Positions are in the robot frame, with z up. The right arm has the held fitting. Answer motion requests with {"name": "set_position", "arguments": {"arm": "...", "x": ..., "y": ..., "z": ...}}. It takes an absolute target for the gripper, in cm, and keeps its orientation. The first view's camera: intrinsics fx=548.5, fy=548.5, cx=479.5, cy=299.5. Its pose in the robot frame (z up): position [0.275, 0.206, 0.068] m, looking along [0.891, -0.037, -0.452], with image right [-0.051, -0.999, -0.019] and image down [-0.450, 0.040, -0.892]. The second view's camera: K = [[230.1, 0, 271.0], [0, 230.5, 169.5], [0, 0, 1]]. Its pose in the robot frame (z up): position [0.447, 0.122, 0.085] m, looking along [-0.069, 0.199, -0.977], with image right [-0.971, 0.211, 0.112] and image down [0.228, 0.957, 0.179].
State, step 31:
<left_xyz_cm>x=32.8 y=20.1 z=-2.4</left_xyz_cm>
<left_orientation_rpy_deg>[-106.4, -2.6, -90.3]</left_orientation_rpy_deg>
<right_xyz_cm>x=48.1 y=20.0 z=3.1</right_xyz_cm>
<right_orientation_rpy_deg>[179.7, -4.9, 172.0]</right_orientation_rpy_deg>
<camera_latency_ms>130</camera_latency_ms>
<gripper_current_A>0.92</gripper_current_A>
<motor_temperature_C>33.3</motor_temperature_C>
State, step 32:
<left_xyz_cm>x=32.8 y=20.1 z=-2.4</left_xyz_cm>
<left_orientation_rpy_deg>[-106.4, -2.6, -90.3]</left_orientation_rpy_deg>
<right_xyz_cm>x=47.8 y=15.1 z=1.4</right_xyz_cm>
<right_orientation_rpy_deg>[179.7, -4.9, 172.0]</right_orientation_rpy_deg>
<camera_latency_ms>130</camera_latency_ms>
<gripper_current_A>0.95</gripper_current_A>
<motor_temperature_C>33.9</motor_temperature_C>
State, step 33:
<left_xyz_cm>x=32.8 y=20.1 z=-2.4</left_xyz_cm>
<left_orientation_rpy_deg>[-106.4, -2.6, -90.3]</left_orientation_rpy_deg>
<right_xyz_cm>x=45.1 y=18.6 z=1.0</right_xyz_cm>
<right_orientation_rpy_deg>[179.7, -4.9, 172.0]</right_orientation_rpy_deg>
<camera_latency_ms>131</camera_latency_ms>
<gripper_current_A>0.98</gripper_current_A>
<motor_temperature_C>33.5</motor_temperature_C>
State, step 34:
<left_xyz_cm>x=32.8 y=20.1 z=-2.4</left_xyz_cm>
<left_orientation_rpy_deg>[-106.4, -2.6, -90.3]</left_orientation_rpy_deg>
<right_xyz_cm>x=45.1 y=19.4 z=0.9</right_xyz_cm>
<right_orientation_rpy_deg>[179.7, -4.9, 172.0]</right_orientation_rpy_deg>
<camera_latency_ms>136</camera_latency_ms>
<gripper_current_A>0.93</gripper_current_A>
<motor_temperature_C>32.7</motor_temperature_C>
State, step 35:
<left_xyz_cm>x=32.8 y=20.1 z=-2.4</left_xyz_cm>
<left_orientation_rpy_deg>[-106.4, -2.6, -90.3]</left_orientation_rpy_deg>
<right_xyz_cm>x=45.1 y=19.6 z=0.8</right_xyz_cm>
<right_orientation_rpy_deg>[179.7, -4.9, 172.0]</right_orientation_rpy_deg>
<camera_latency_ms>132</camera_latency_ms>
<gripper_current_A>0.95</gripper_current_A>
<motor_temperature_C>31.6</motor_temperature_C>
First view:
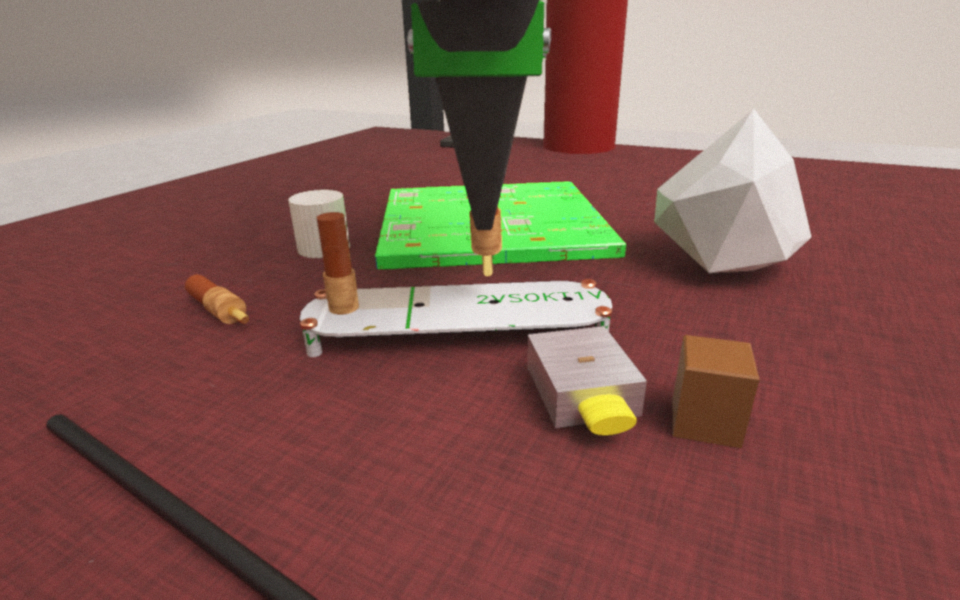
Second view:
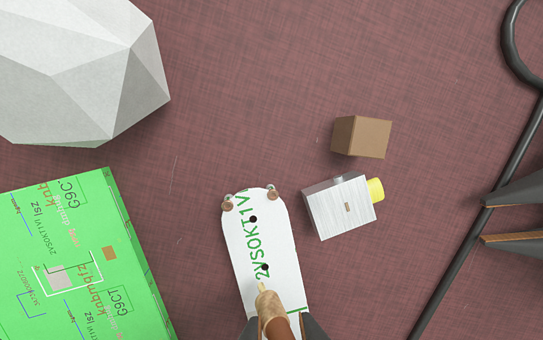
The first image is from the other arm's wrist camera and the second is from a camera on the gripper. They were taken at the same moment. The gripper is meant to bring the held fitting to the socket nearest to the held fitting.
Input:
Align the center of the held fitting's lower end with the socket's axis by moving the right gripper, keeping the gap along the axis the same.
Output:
{"name": "set_position", "arguments": {"arm": "right", "x": 44.8, "y": 19.4, "z": 0.8}}
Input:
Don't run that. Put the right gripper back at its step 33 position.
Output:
{"name": "set_position", "arguments": {"arm": "right", "x": 45.1, "y": 18.6, "z": 1.0}}
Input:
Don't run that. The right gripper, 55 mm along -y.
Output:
{"name": "set_position", "arguments": {"arm": "right", "x": 45.1, "y": 14.1, "z": 0.8}}
